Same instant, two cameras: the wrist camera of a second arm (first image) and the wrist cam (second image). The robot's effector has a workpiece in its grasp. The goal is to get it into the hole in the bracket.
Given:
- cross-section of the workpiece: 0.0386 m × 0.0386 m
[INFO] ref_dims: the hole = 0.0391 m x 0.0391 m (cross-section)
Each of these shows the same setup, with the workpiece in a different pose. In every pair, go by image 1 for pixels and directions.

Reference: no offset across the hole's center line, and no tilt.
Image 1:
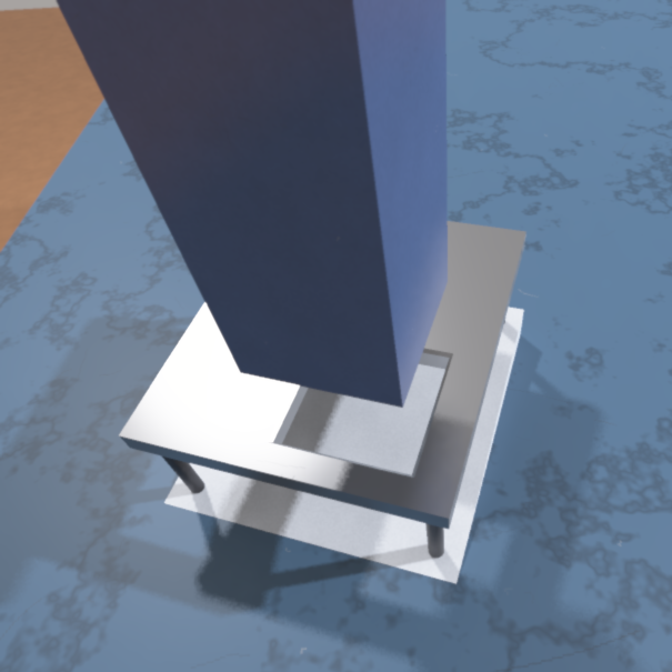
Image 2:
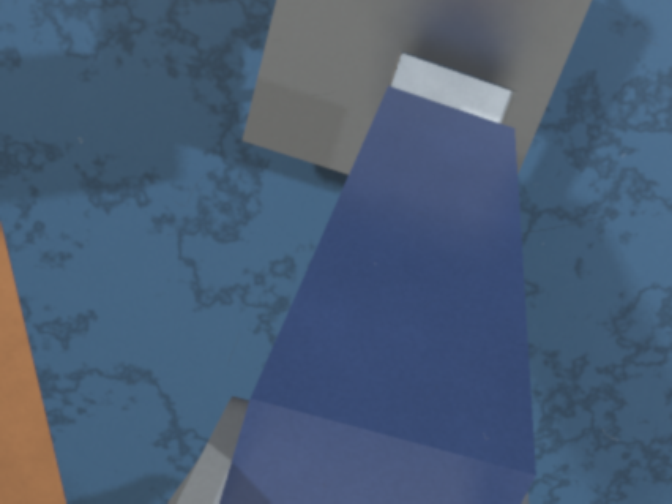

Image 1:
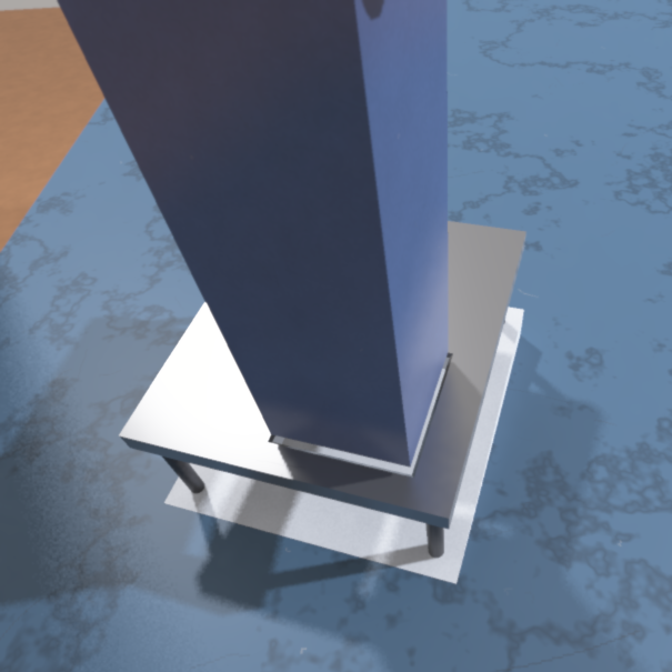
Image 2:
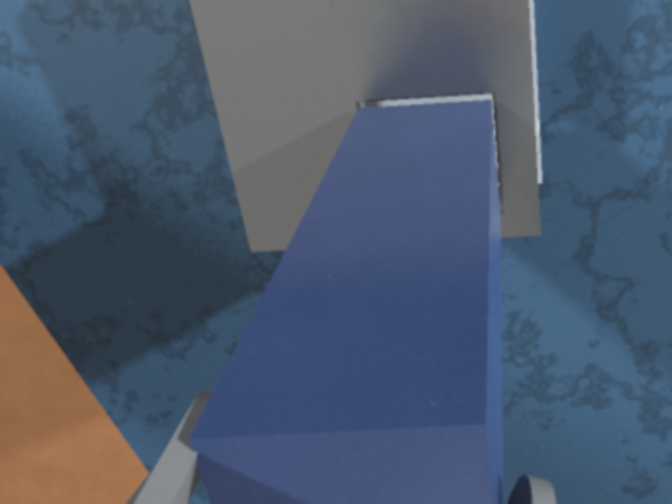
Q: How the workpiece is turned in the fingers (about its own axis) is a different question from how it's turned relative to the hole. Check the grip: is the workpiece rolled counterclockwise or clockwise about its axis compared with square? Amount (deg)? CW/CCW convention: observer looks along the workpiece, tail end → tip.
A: counterclockwise, 24 deg

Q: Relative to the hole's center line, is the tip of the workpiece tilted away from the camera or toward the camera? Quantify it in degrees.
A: 0 deg

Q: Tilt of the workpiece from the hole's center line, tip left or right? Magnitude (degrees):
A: 0 deg
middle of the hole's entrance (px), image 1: (363, 396)
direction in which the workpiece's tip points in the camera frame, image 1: [0.07, 0.56, 0.82]

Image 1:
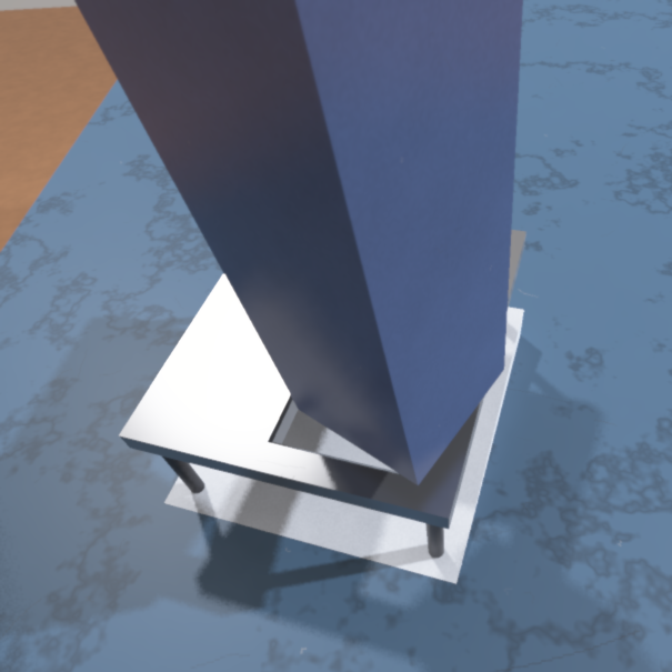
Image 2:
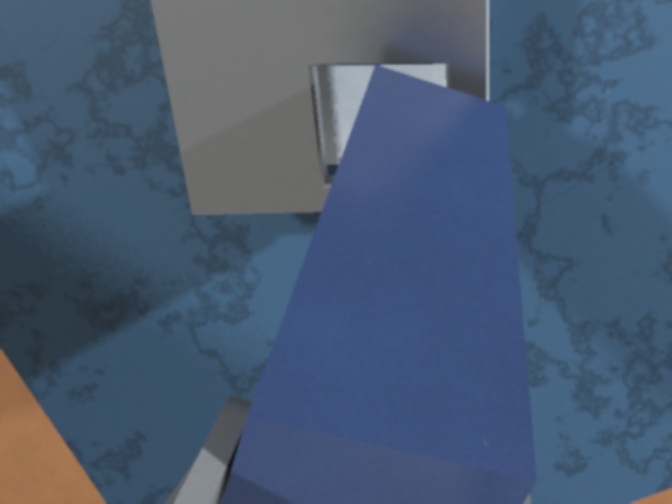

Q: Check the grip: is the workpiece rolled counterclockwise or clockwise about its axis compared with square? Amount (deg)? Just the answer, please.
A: 0 deg

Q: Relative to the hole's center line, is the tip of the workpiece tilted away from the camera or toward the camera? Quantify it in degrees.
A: away, 3 deg

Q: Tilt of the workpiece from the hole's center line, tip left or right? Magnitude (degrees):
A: right, 3 deg
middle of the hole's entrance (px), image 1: (363, 396)
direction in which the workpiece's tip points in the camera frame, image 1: [0.12, 0.51, 0.85]
